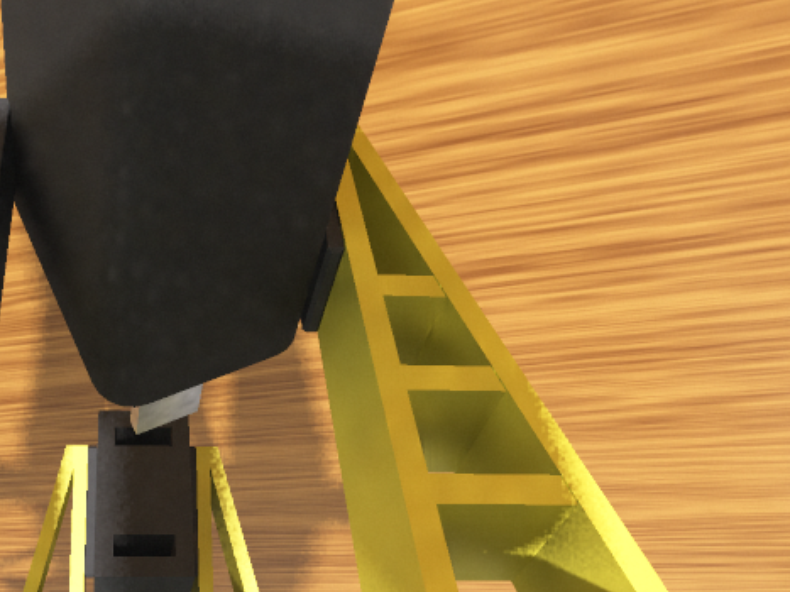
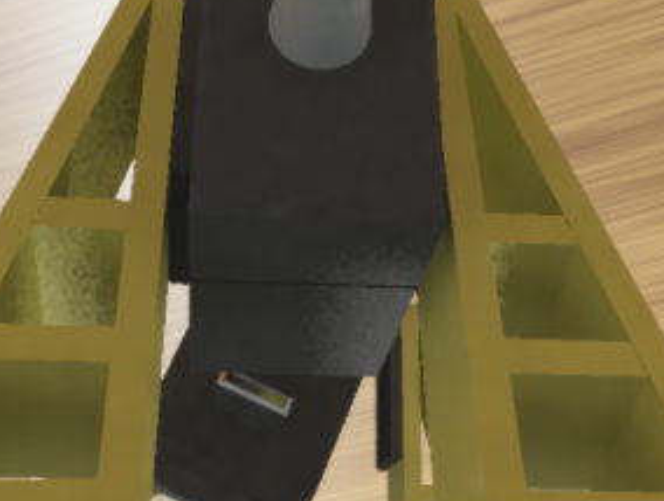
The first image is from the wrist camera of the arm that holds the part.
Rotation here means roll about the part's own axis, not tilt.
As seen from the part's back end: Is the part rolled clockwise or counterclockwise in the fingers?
Counterclockwise
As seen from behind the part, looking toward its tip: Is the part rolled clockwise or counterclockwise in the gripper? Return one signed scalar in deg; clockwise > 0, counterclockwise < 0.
-23.0
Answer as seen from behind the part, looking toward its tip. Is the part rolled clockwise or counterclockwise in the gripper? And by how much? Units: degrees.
Counterclockwise, 23.0°
